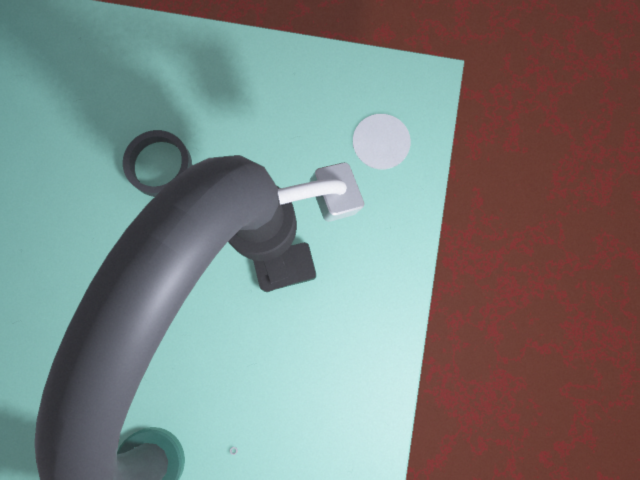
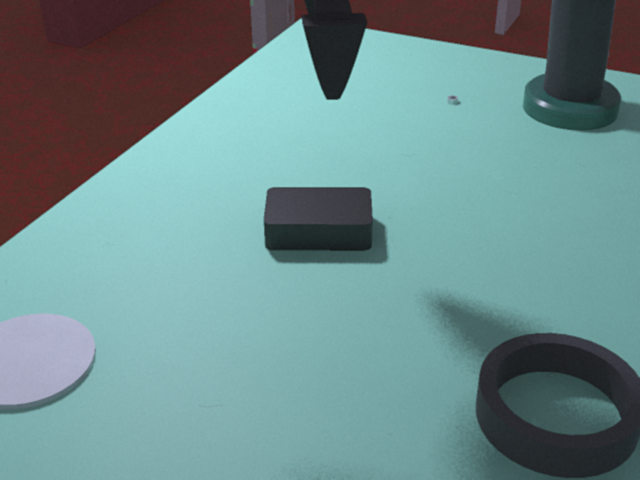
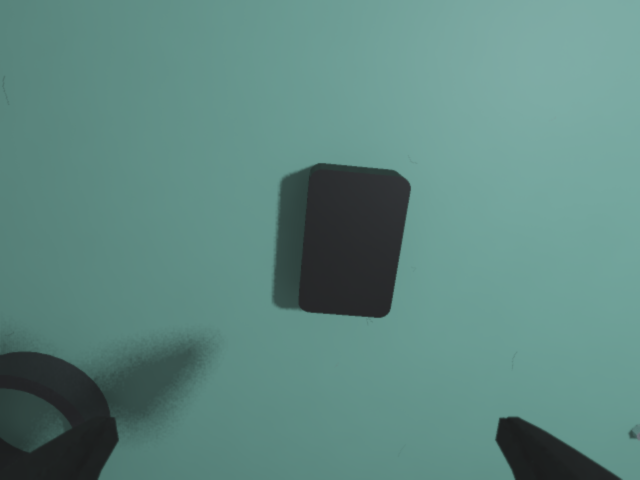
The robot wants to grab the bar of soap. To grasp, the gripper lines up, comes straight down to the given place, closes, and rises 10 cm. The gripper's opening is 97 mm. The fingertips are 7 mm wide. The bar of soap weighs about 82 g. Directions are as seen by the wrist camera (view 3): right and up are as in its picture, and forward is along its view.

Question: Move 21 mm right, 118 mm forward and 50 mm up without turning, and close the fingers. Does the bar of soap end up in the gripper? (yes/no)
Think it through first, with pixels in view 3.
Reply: Open fingertips: [265, 234] and [442, 236]
Their height above the table: 20 mm
Way in: clear.
The fingers overlap it by 4 mm from their tips.
Width at the pads: 53 mm
Once gripped, the pads press on it about 5° from head-on.
Weight: about 82 g
Center of mass: [350, 241], 6 mm horizontally from the middle of where it's gripped
The pads can hold that.
Answer: yes
